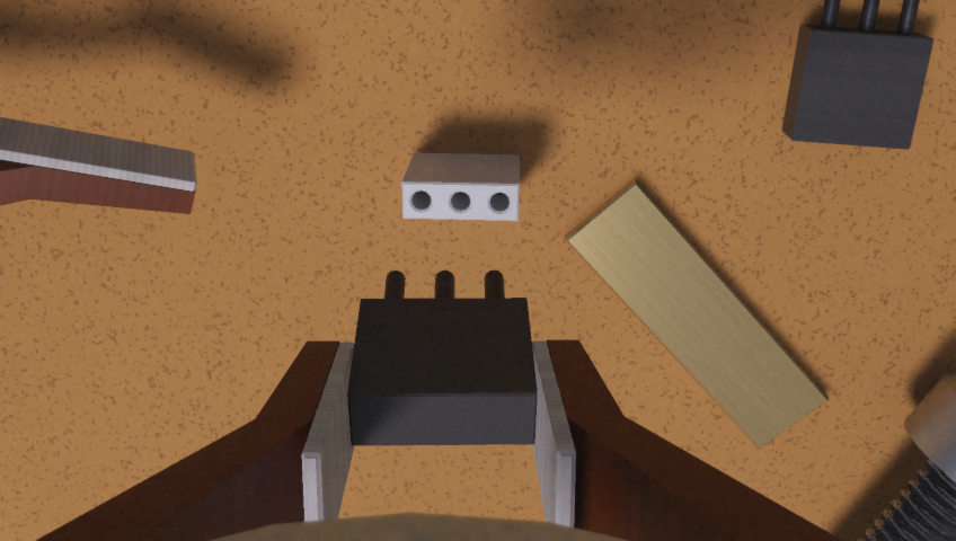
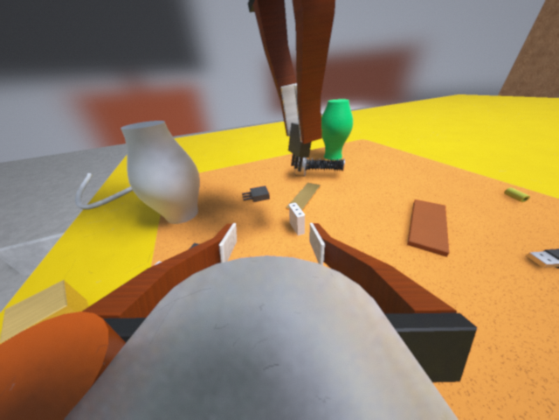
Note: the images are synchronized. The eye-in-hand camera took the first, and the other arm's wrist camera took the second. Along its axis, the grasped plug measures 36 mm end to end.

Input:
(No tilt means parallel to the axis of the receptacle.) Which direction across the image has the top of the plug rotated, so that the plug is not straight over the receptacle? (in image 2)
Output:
Right
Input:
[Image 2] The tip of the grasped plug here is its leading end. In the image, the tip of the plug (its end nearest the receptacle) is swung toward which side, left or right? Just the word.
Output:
left
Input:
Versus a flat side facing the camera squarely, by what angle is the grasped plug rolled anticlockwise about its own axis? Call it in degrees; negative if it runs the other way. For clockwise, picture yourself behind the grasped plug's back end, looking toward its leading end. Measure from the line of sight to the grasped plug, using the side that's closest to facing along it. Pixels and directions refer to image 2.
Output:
25
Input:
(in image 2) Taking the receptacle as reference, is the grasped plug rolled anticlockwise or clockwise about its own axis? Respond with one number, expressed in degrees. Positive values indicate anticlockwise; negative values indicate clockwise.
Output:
0
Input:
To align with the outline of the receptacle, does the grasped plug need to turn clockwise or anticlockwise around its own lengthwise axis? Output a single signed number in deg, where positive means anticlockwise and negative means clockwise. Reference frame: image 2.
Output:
0
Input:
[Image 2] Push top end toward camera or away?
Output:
toward
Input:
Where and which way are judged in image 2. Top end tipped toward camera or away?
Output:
away
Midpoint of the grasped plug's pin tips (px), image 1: (444, 278)
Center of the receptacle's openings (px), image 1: (460, 201)
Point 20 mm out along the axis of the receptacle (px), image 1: (454, 232)
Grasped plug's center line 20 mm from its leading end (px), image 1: (443, 351)
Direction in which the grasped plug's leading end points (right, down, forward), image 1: [-0.02, -0.53, 0.85]
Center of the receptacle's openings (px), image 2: (296, 209)
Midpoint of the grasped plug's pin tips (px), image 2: (295, 168)
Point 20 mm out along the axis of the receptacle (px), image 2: (296, 192)
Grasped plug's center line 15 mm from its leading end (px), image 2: (298, 151)
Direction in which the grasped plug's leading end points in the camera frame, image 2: [-0.10, 0.88, 0.46]
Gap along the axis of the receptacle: 43.9 mm
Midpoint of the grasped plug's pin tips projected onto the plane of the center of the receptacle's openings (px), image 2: (296, 209)
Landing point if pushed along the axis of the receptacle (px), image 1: (460, 201)
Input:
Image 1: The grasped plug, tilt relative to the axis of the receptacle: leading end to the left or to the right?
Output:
Left
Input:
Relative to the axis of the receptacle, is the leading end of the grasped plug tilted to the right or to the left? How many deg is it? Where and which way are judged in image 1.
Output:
6° left
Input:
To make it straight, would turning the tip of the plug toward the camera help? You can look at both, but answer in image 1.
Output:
No
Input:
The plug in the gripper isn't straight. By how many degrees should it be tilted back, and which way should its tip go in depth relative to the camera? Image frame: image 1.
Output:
11°, tip away from the camera
